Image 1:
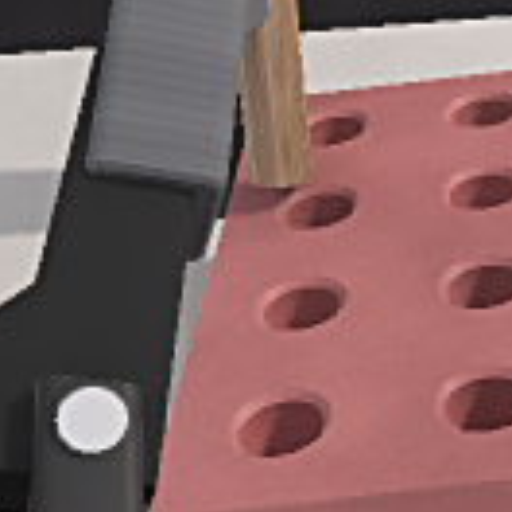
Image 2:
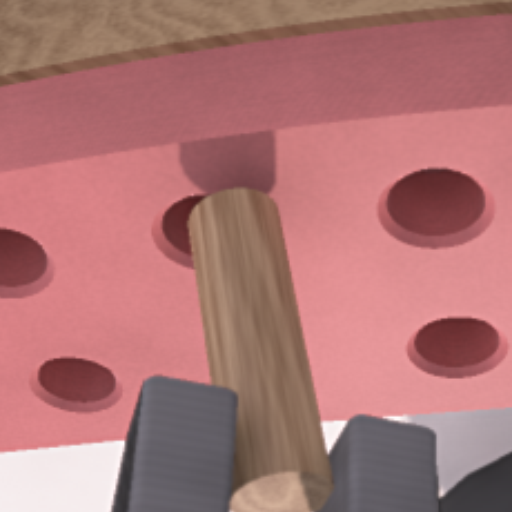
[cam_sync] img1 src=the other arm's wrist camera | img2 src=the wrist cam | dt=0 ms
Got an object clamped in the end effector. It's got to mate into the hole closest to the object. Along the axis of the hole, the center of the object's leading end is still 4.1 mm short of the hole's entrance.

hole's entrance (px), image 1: (317, 206)
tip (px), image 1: (282, 176)
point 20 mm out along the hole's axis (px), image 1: (296, 111)
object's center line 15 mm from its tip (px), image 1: (273, 100)
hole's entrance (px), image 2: (208, 234)
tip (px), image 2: (233, 219)
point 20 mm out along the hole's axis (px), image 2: (195, 349)
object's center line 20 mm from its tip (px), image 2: (254, 341)
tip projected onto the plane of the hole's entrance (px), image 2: (236, 197)
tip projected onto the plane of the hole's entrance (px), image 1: (286, 195)

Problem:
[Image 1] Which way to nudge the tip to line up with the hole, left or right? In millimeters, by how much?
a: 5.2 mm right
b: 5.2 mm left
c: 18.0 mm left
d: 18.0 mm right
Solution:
a

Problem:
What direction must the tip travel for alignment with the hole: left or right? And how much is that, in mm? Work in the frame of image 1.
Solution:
5.2 mm right

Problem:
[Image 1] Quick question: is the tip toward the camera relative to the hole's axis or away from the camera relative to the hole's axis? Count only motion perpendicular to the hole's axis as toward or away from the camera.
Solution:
away

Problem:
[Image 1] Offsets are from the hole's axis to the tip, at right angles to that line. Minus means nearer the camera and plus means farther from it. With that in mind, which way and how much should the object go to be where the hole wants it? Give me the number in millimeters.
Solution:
-6.7 mm

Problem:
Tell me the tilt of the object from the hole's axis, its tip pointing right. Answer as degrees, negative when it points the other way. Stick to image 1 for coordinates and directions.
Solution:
-6

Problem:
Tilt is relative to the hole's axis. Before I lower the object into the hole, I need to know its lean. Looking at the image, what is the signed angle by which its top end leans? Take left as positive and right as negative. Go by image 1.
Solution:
-6°

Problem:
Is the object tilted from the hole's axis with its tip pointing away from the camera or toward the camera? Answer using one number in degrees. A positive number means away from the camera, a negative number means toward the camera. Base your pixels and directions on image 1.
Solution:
-10

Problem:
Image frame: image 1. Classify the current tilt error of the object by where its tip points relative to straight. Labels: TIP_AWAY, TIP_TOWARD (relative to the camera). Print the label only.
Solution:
TIP_TOWARD

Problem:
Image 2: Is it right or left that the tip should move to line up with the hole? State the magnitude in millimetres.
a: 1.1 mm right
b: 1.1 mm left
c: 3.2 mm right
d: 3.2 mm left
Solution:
d
